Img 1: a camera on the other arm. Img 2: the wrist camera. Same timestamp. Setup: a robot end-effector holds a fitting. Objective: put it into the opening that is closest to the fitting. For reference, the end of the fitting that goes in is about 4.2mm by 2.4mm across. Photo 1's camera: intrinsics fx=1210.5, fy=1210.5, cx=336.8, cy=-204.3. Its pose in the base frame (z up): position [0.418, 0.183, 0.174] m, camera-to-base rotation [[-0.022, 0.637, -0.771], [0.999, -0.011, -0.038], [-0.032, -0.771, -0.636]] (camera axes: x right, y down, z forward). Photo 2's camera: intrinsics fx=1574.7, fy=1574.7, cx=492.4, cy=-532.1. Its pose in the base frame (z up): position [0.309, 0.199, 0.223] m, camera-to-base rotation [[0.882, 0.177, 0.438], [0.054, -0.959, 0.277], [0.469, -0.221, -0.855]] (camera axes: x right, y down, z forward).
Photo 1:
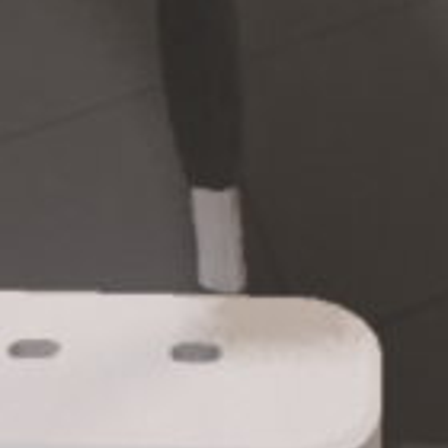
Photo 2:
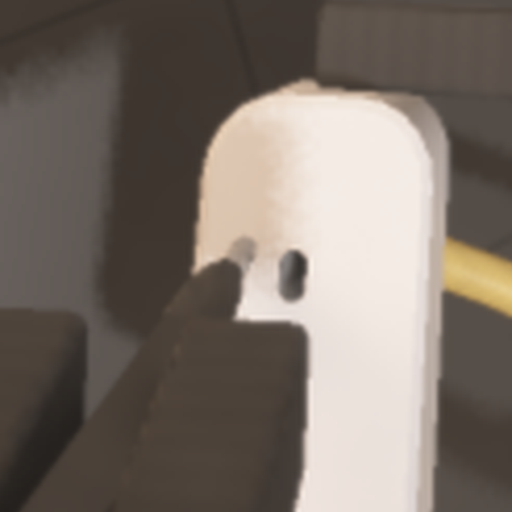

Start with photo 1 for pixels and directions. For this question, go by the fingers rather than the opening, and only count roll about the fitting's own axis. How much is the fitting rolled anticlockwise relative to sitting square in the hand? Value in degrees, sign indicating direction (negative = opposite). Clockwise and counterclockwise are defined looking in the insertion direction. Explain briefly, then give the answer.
Across its tip, its midline runs from x=202, y=278 to x=243, y=288
Square in the fingers, that would run from x=199, y=284 to x=246, y=282
So it's rolled about 25° clockwise
Answer: -25
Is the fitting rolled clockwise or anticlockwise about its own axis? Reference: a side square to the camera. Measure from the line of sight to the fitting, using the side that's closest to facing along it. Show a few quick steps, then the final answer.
Across its tip, its midline runs from x=202, y=278 to x=243, y=288
Square to the camera, that would run from x=199, y=286 to x=246, y=279
So it's rolled about 35° clockwise
Answer: Clockwise
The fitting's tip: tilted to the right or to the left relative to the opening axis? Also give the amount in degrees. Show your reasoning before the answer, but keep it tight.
Tip at x=223, y=283
20 mm back along its center line: x=202, y=67
If it were straight, that would be at x=221, y=64
The difference has a component of 19.0 px to the left
At about 11.96 px/mm, that's 19.0 / 11.96 = 1.6 mm
Its tail end leans asin(1.6 / 20) = 5° that way, so its tip points to the right
Answer: 5° right
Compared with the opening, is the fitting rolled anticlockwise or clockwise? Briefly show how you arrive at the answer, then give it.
Across its tip, its midline runs from x=202, y=278 to x=243, y=288
Matched to the opening, that would run from x=199, y=284 to x=246, y=282
So it's rolled about 25° clockwise
Answer: Clockwise
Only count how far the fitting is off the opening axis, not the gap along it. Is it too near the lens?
No
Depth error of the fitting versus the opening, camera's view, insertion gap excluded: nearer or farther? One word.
farther
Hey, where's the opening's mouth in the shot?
x=196, y=352
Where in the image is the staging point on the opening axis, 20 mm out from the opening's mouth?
x=193, y=127
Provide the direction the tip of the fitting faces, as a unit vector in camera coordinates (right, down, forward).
[0.07, 0.98, 0.19]
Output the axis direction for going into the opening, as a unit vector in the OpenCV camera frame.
[-0.01, 0.99, 0.16]
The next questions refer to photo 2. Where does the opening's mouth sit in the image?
x=292, y=275
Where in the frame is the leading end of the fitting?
x=239, y=259
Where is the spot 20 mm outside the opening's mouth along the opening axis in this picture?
x=251, y=321
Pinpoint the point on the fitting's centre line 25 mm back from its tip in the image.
x=183, y=344
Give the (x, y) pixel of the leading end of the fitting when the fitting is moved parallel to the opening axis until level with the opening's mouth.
x=247, y=252
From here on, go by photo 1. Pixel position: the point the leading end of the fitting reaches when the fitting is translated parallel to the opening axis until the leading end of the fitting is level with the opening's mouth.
x=223, y=322
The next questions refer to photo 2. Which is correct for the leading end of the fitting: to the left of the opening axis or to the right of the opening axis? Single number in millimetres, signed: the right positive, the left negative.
-4.3
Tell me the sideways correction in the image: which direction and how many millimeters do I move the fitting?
Right, 4.3 mm
